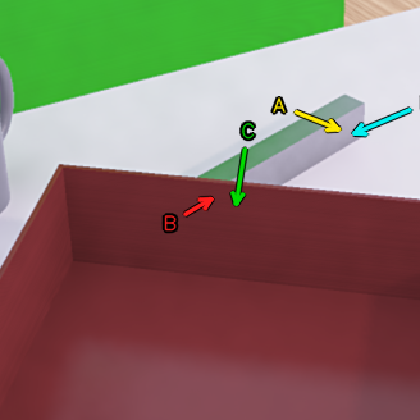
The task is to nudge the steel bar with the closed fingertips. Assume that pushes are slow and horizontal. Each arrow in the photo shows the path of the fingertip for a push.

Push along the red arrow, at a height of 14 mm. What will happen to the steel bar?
It slides along with almost no turn.
